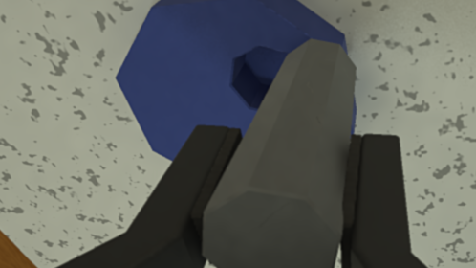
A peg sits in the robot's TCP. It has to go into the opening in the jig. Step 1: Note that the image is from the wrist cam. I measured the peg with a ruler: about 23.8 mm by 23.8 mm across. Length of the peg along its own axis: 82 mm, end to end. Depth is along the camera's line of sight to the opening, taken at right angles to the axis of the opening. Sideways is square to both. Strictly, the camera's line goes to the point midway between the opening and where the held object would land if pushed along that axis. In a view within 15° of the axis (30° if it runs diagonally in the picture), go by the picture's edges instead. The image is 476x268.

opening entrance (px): (269, 82)
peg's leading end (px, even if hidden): (320, 73)
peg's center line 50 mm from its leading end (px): (298, 150)
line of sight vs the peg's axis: 22.6°
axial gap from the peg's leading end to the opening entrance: 2 mm
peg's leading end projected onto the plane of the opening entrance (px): (320, 70)
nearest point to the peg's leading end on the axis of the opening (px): (268, 85)
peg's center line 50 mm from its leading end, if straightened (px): (294, 172)
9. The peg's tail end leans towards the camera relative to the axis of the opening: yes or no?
yes
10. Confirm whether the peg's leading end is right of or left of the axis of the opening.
right
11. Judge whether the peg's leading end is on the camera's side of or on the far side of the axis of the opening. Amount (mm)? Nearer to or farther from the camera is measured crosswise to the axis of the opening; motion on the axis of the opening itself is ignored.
camera's side, 12 mm
